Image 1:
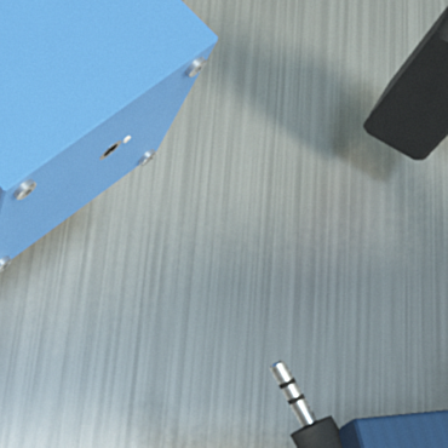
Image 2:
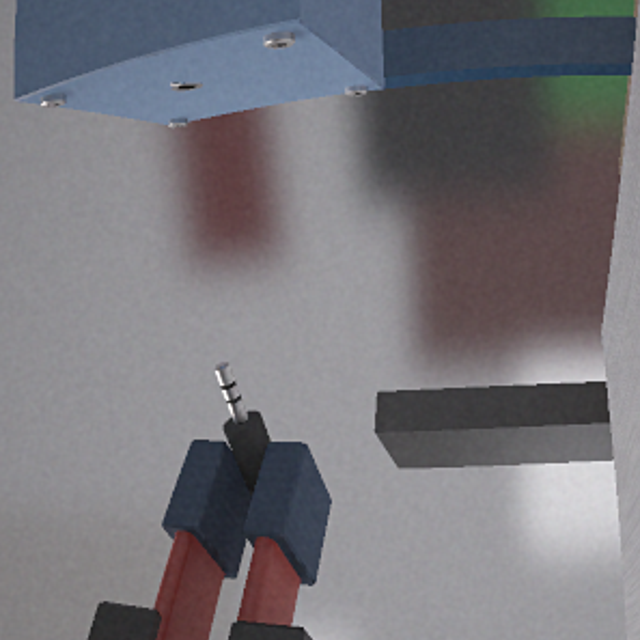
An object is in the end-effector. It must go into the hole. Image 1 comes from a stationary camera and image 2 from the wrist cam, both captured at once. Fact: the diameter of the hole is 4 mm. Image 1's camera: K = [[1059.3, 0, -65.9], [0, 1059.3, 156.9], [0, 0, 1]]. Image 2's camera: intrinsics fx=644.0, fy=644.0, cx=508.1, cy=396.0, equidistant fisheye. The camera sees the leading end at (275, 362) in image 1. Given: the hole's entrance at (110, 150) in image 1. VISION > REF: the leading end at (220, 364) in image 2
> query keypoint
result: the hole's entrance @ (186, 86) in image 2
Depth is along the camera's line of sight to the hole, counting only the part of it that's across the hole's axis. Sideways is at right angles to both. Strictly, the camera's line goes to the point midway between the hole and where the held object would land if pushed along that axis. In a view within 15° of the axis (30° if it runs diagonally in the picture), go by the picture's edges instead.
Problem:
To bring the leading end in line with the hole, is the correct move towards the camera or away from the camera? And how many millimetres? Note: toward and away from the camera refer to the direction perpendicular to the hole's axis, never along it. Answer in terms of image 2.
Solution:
4.8 mm towards

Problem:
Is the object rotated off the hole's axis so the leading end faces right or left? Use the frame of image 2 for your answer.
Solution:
Left

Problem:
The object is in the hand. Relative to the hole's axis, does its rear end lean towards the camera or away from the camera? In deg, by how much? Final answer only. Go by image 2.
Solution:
9 deg away

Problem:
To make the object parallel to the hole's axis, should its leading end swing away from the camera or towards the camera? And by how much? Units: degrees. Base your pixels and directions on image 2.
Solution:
9 deg away
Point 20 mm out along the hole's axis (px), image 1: (170, 215)
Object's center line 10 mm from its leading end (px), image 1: (300, 407)
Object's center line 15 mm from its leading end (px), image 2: (243, 425)
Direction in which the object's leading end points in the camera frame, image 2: [-0.15, -0.87, -0.48]
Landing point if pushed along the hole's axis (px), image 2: (195, 91)
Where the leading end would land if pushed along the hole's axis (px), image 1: (94, 160)

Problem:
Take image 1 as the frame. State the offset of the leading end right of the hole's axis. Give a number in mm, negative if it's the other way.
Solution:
-4.2

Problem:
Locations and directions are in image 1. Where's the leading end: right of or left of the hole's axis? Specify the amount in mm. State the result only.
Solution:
4.2 mm left
